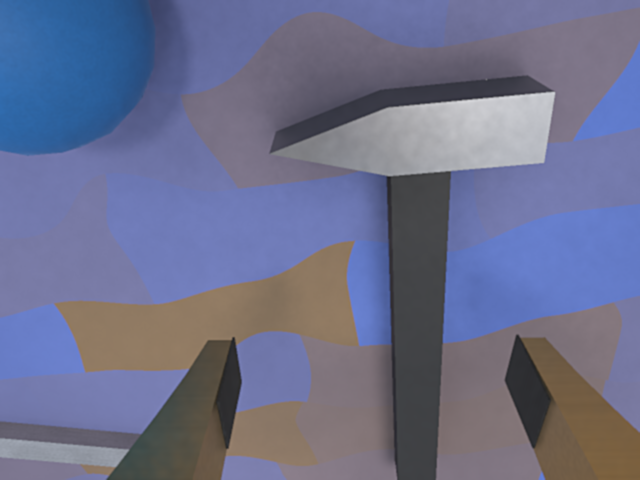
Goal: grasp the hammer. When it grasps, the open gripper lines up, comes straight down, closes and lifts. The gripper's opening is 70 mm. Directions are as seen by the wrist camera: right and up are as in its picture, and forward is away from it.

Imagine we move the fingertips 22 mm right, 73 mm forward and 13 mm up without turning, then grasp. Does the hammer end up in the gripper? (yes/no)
yes

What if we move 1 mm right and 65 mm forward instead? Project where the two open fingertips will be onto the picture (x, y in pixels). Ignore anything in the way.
[269, 318] and [445, 316]

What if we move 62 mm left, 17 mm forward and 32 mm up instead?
[39, 236] and [273, 232]

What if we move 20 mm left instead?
[162, 359] and [432, 357]

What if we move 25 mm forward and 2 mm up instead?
[252, 333] and [476, 331]

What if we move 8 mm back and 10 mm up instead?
[233, 325] and [523, 323]

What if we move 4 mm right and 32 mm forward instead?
[268, 335] and [483, 333]

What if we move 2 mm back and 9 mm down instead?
[237, 398] and [512, 396]
